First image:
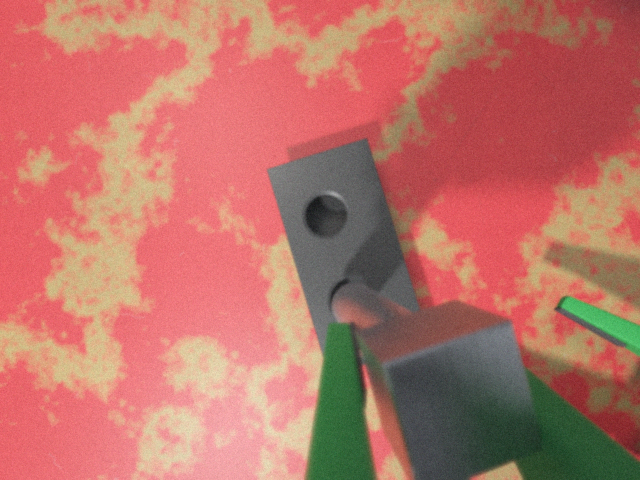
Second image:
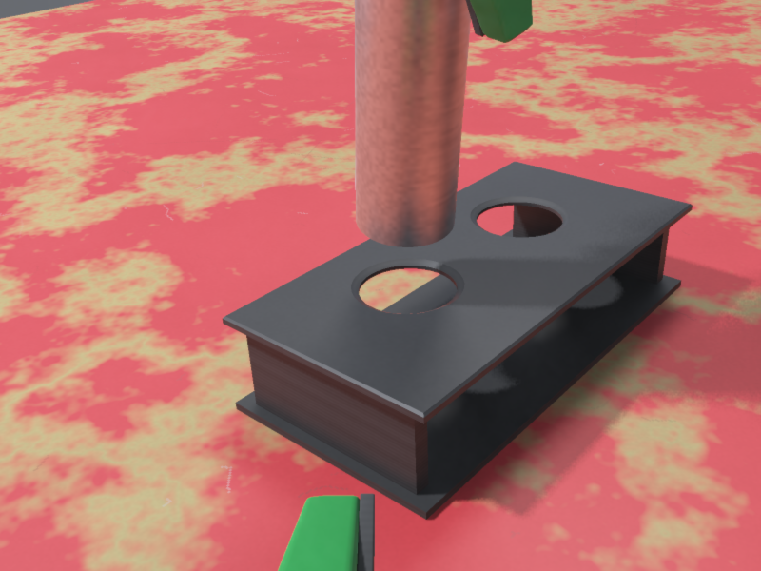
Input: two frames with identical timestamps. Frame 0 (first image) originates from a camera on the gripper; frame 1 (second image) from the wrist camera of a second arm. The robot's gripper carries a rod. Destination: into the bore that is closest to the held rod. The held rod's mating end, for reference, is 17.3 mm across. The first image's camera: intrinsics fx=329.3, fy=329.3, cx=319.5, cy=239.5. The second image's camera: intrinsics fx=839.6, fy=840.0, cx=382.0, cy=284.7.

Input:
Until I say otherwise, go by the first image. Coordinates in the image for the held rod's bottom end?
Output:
(354, 305)
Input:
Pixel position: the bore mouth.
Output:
(351, 299)
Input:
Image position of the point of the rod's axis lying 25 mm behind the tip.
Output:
(373, 322)
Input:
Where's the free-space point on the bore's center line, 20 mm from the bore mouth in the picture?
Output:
(355, 308)
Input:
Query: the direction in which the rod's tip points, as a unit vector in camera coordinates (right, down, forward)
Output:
[-0.13, -0.01, 0.99]
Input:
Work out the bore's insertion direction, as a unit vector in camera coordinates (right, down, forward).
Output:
[0.03, 0.01, 1.00]
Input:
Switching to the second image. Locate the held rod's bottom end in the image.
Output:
(405, 219)
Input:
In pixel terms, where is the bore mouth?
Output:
(407, 284)
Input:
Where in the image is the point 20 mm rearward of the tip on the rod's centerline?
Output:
(409, 113)
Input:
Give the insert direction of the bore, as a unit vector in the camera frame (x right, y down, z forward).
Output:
[0.04, 0.87, 0.49]
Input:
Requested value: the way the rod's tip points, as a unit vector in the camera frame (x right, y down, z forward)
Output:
[-0.02, 0.79, 0.61]
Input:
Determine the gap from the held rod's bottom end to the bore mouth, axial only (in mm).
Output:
13
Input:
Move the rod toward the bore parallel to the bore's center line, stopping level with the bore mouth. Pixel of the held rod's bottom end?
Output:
(407, 284)
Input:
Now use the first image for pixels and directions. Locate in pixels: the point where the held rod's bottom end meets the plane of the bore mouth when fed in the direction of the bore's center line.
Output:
(351, 299)
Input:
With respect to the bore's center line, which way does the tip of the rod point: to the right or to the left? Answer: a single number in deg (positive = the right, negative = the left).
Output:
-8.8
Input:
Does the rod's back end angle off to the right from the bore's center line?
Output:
yes
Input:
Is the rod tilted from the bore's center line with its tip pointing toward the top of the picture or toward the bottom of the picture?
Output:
up
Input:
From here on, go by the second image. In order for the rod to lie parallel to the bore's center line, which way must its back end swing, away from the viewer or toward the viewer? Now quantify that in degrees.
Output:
8.3° away
